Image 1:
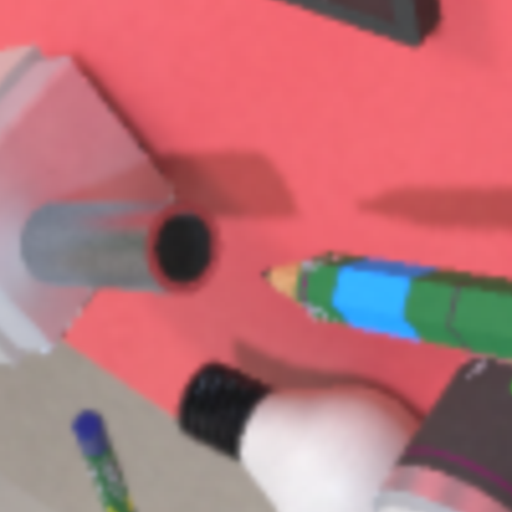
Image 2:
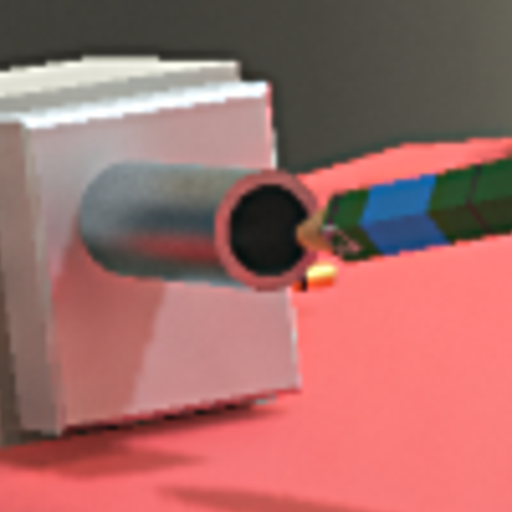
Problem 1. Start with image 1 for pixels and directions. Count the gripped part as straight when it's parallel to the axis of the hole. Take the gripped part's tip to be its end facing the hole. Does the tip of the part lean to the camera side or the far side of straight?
It leans to the far side, by 7°.
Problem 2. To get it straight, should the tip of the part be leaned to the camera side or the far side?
Lean it 7° to the camera side.
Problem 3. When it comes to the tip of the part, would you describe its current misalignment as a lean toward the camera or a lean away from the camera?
Away
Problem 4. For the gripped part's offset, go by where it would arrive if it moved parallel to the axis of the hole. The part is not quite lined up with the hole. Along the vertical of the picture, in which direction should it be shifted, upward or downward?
Upward
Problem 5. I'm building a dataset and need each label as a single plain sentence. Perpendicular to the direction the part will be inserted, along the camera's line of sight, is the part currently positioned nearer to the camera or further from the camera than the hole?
It is positioned further from the camera.
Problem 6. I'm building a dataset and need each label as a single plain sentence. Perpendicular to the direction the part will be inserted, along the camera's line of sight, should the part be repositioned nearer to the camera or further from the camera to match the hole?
It should be repositioned nearer to the camera.
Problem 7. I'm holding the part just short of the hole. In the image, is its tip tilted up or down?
Up
